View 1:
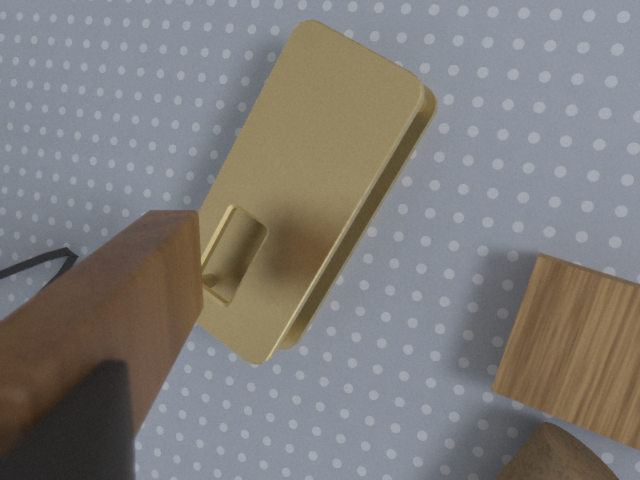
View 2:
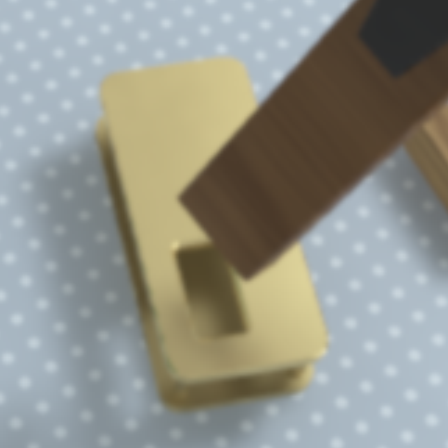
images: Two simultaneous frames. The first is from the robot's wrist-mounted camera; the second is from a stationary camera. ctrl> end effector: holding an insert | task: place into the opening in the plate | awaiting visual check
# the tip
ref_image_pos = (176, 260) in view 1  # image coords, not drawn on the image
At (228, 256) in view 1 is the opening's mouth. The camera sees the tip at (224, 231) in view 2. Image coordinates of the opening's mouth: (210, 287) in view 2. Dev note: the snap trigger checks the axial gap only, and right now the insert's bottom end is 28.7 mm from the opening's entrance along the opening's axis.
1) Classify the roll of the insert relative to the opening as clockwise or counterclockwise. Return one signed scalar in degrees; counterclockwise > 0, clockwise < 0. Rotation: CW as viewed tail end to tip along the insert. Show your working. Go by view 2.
Across its tip, its midline runs from (192, 191) to (257, 271)
Matched to the opening, that would run from (212, 187) to (237, 276)
So it's rolled about 30° counterclockwise
Final answer: 30

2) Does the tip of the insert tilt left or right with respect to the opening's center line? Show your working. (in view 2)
Tip at (224, 231)
50 mm back along its center line: (340, 113)
If it were straight, that would be at (256, 118)
The difference has a component of 80.7 px right
At about 4.67 px/mm, that's 80.7 / 4.67 = 17.3 mm
Its tail end leans asin(17.3 / 50) = 20° that way, so its tip points left
Final answer: left

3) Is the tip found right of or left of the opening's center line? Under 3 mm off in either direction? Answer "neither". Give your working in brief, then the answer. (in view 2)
Tip at (224, 231), opening at (210, 287)
Gap along the axis ≈ 28.7 mm
Pushed straight in, it lands at (209, 284)
Its miss has a component of 1.9 px left
Scale that way ≈ 3.82 px/mm
Offset = 1.9 / 3.82 = 0.5 mm
Final answer: neither

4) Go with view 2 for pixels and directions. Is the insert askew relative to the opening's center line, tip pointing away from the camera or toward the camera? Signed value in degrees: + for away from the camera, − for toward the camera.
-12

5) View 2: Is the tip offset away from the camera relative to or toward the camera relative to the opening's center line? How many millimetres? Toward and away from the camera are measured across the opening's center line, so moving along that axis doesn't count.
0.8 mm away

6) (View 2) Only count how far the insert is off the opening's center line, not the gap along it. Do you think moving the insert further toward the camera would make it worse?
No
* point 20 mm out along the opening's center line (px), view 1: (192, 261)
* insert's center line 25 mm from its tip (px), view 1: (149, 293)
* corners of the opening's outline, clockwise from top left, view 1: (232, 204), (268, 229), (225, 306), (191, 281)
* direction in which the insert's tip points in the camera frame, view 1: [0.01, -0.25, 0.97]
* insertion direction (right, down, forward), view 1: [0.36, -0.05, 0.93]
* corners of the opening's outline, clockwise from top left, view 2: (173, 245), (223, 237), (249, 330), (197, 338)
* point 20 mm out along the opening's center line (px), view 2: (221, 251)
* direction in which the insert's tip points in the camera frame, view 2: [-0.40, 0.49, 0.78]
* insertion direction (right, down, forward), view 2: [-0.01, 0.45, 0.89]
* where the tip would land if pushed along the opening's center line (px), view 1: (230, 253)

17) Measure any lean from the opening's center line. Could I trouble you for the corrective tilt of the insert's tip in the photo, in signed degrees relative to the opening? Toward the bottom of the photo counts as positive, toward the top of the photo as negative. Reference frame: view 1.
+14°

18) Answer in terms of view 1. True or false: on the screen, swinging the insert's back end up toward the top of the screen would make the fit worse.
False

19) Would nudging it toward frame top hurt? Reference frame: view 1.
Yes

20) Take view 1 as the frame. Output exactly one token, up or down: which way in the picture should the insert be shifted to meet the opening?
down
